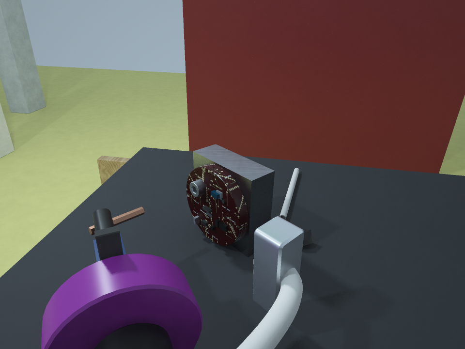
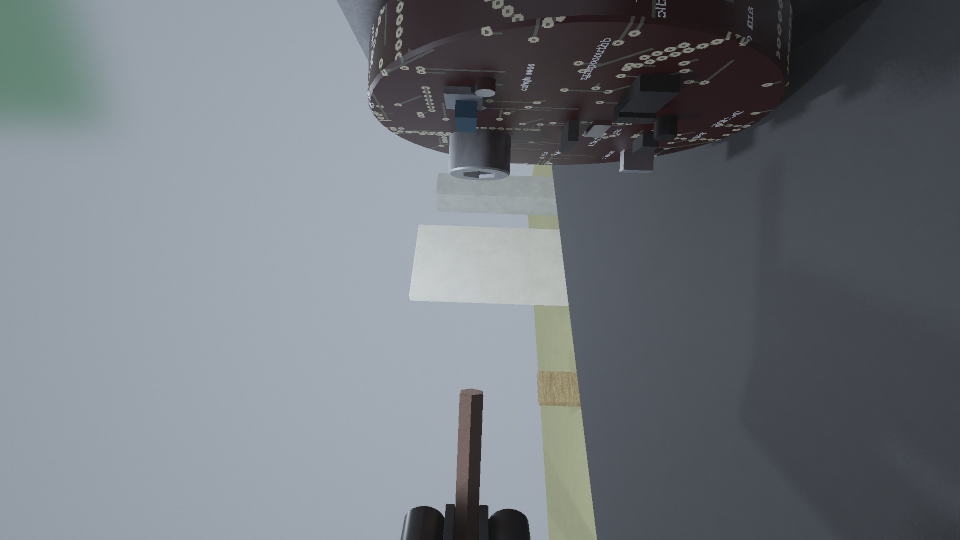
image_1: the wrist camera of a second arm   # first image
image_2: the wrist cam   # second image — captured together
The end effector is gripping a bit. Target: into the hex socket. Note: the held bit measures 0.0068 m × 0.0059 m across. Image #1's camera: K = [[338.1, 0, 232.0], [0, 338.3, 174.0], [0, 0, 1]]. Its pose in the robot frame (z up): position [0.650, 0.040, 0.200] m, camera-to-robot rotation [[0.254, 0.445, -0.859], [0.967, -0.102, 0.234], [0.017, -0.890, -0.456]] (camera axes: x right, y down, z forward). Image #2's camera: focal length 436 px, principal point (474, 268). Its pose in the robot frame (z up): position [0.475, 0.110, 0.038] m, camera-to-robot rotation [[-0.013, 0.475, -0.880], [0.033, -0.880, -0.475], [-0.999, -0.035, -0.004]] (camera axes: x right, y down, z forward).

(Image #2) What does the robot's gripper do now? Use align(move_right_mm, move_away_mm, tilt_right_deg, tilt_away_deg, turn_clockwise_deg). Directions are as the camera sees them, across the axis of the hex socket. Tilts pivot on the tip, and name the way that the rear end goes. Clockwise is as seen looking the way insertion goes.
align(0.0, 0.1, 0, 0, 0)
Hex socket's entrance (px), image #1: (194, 189)
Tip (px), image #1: (143, 210)
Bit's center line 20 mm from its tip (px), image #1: (121, 218)
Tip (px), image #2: (471, 391)
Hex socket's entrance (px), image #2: (479, 174)
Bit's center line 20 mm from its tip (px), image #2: (468, 470)
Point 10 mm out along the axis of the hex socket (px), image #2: (477, 214)
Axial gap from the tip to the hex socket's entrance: 54.5 mm
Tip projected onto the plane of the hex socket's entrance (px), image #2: (479, 174)
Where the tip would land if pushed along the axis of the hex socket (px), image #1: (194, 189)
